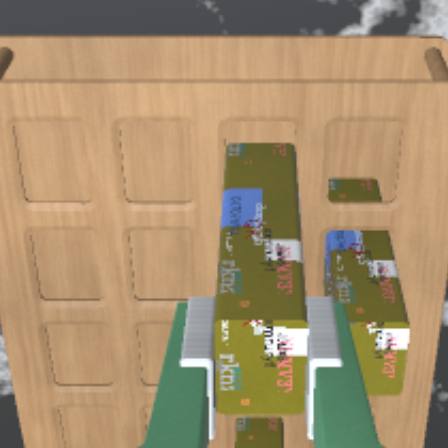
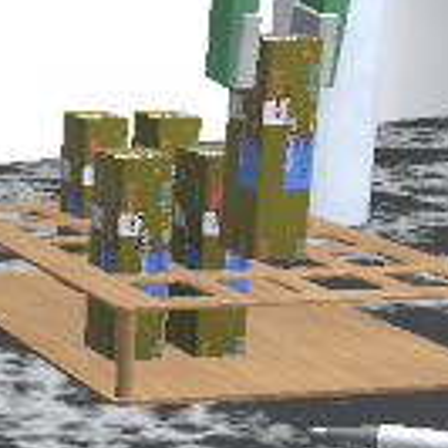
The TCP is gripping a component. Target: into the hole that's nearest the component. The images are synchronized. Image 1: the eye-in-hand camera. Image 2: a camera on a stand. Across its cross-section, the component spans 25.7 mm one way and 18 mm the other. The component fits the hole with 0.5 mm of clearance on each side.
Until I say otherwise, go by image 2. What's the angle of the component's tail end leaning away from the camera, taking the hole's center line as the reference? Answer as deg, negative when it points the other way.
-0.1
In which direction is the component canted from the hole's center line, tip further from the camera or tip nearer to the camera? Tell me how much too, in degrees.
0.1° further
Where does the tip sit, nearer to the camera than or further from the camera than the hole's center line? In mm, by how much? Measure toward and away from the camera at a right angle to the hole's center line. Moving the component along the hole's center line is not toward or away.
0.2 mm nearer
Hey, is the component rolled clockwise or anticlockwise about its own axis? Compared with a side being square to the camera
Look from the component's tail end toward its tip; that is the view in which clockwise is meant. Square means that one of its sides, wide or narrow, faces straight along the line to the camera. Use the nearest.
Anticlockwise
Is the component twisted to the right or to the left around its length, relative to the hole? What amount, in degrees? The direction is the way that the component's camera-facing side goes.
0.0°
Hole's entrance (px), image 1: (260, 165)
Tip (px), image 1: (260, 184)
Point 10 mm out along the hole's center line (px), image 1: (260, 185)
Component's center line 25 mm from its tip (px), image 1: (260, 244)
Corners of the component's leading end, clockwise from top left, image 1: (225, 142), (295, 143), (293, 224), (227, 224)
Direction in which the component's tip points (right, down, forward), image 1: [0.00, -0.48, 0.88]
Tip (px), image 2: (260, 251)
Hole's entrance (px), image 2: (257, 283)
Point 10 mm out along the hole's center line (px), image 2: (260, 251)
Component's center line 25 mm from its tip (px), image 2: (267, 169)
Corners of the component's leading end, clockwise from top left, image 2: (215, 245), (269, 243), (306, 258), (251, 260)
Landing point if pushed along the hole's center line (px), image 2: (258, 283)
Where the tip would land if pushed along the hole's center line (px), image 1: (260, 164)
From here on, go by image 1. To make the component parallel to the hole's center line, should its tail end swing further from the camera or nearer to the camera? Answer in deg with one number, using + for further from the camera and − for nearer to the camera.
0.2
